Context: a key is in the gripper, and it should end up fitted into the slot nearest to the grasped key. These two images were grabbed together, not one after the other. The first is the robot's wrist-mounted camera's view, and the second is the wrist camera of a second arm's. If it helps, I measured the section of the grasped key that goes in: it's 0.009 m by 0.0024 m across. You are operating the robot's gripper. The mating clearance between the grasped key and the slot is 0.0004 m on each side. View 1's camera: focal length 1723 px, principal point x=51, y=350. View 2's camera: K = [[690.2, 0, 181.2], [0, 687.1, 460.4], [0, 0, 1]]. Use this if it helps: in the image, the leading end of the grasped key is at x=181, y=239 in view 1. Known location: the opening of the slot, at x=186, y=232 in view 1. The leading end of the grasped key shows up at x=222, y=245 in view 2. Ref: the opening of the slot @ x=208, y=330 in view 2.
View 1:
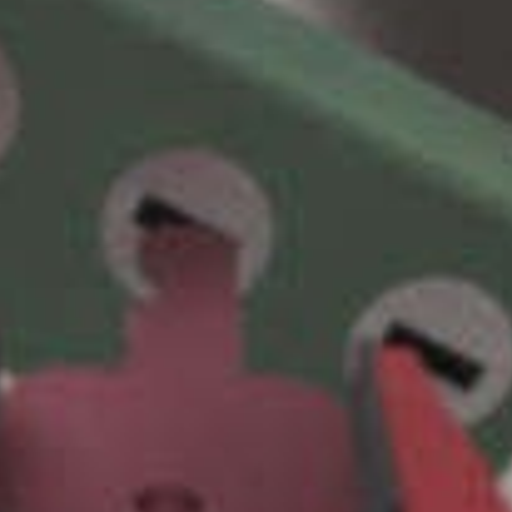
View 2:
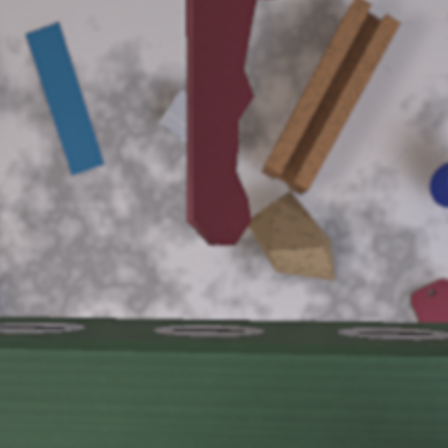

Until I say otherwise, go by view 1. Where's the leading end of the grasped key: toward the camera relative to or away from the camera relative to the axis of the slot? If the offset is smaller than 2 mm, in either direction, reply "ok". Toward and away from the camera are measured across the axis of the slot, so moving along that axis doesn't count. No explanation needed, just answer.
Toward

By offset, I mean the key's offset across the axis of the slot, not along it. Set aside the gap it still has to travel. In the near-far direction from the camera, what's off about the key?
It's too near the camera.

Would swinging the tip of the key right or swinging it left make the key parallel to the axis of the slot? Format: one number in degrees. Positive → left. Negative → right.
0.0

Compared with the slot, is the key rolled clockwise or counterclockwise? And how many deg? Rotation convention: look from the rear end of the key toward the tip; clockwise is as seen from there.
Counterclockwise, 25.5°

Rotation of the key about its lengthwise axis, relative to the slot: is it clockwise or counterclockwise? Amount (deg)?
Counterclockwise, 25.5°

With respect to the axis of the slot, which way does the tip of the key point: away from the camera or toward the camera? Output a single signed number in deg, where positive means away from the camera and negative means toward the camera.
-2.1

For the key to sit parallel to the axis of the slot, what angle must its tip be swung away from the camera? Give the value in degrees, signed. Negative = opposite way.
2.1

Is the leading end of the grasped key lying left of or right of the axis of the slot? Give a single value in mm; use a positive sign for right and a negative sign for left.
0
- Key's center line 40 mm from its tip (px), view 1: x=169, y=473
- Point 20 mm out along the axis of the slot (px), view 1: x=182, y=313
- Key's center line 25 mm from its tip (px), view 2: x=224, y=27
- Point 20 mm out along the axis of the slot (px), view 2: x=211, y=173
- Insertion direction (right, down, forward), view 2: [-0.01, 0.96, 0.28]
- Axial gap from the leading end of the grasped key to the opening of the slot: 11 mm
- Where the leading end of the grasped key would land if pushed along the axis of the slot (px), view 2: x=220, y=332
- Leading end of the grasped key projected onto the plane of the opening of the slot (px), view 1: x=183, y=199
